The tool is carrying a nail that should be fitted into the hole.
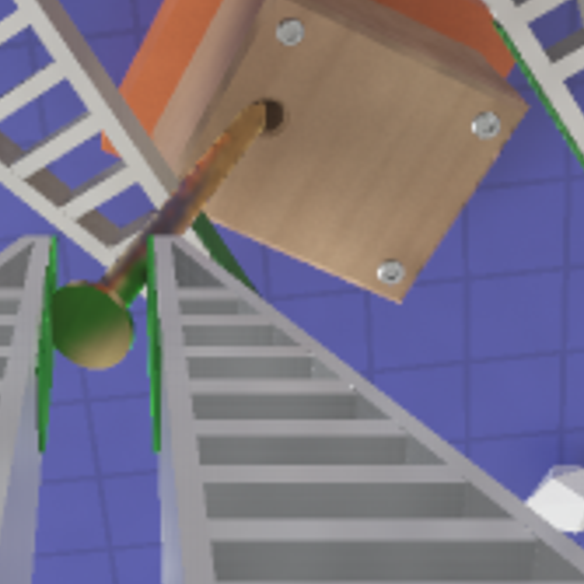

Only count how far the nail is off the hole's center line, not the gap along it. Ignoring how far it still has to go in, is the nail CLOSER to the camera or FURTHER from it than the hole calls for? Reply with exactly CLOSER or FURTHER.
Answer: CLOSER

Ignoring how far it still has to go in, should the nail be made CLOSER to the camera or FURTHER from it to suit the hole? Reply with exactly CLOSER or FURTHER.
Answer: FURTHER

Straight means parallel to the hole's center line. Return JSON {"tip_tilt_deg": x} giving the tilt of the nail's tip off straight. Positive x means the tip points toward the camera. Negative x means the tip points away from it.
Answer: {"tip_tilt_deg": -9}

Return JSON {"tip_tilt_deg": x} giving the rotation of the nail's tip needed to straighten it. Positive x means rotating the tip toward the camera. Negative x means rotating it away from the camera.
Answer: {"tip_tilt_deg": 9}

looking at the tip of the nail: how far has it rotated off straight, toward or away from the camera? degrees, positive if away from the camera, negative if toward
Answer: +9°

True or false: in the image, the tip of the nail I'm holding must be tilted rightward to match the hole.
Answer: False
